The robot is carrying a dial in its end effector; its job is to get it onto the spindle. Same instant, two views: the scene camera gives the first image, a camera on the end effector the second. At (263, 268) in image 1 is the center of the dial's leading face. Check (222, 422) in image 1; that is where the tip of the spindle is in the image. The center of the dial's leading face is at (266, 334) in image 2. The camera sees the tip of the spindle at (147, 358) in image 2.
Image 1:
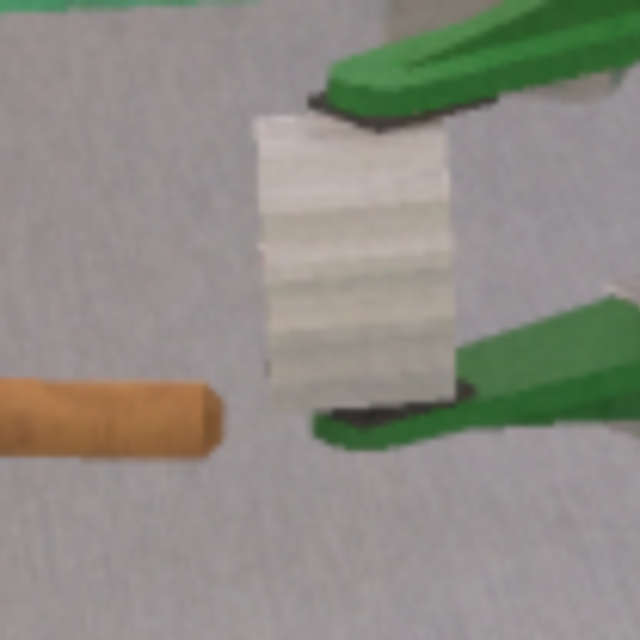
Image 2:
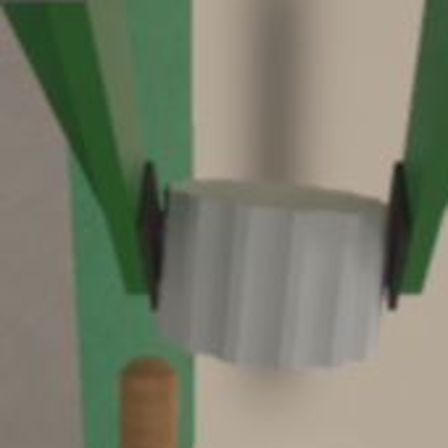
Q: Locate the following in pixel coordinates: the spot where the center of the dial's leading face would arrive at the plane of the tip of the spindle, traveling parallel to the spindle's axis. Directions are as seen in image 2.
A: (265, 362)

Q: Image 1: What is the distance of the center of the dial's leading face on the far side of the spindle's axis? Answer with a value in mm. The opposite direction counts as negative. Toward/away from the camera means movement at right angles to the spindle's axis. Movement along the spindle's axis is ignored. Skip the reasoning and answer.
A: -4.5

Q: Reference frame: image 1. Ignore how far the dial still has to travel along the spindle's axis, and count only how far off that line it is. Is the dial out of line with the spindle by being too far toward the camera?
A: Yes

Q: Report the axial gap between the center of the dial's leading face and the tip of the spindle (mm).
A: 4.2

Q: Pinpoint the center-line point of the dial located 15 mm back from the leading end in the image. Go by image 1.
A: (398, 255)

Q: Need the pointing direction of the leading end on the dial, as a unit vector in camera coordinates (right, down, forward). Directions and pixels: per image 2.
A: [-0.09, 0.96, 0.25]

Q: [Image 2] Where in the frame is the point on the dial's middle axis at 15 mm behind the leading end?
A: (276, 232)

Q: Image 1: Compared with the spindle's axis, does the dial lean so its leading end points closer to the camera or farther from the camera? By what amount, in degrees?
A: 4.3° closer

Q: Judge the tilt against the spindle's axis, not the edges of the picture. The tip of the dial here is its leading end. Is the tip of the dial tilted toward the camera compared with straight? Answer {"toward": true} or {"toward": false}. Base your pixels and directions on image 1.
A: {"toward": true}

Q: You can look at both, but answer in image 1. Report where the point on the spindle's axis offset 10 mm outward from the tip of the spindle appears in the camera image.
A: (310, 423)

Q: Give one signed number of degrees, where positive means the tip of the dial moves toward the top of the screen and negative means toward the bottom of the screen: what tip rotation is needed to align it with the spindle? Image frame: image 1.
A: 5.9

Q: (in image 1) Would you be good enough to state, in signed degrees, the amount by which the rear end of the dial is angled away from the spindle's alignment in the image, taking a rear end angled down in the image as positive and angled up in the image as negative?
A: -5.9°

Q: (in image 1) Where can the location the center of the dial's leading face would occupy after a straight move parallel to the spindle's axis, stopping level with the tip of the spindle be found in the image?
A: (225, 267)

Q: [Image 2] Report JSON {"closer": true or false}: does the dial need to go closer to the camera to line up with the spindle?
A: {"closer": false}

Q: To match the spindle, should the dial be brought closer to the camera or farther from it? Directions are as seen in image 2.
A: Farther
